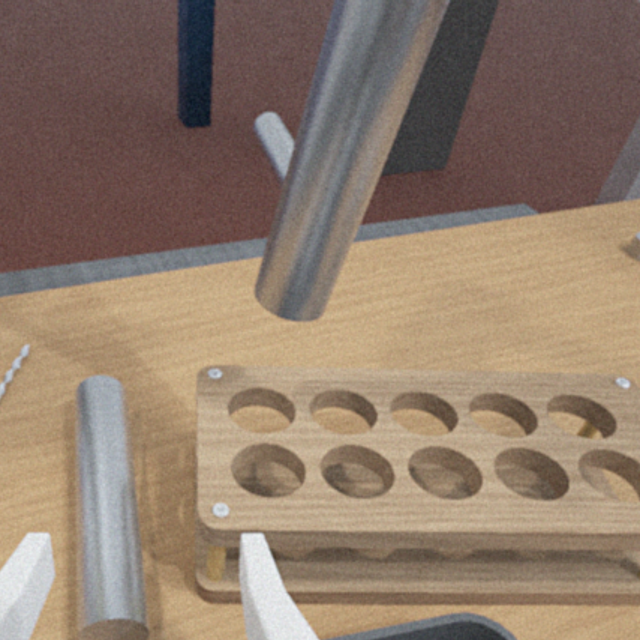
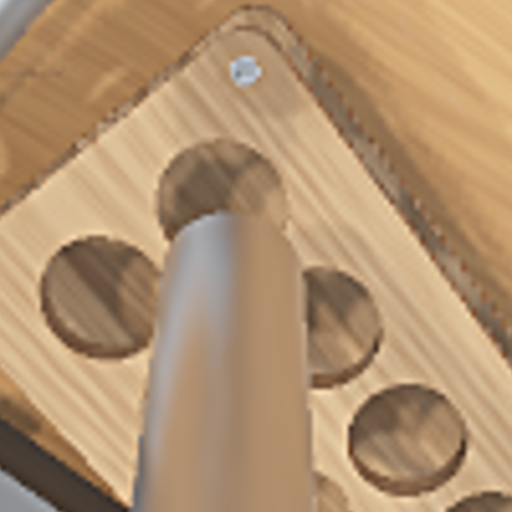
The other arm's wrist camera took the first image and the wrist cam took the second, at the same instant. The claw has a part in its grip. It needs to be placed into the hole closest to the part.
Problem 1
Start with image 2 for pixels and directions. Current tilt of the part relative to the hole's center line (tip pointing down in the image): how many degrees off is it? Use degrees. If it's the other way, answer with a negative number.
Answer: -9
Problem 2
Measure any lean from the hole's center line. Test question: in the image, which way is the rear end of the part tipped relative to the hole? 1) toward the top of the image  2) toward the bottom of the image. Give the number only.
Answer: 2
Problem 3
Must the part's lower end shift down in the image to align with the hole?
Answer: No
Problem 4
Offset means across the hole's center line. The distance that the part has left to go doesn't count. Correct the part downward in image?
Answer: No
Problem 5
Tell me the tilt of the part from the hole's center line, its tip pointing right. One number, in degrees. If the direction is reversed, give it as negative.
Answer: -3
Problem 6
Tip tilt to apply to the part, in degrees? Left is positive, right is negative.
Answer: -3°
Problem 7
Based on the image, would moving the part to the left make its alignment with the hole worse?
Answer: No
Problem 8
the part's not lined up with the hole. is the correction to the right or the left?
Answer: to the left
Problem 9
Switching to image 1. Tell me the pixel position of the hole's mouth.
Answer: (261, 409)
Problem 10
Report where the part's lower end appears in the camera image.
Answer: (289, 298)
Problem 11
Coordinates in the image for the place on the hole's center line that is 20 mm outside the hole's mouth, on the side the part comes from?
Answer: (270, 349)
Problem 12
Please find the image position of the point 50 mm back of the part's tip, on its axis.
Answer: (373, 50)
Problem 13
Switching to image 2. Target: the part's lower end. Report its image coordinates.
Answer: (232, 279)
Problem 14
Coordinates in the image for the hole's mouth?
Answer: (222, 207)
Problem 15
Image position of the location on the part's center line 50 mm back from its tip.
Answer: (225, 490)
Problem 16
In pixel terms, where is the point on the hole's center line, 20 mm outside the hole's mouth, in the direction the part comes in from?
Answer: (211, 242)
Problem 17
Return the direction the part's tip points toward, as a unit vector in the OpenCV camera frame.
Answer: [-0.07, -0.60, 0.79]
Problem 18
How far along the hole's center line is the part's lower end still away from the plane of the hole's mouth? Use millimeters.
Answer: 33.2 mm
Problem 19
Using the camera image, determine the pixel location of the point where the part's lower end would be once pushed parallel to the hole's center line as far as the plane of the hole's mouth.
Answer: (248, 216)
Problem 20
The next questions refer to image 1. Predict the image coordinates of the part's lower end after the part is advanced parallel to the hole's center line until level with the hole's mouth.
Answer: (273, 405)
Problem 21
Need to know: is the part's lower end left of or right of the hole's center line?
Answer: Right
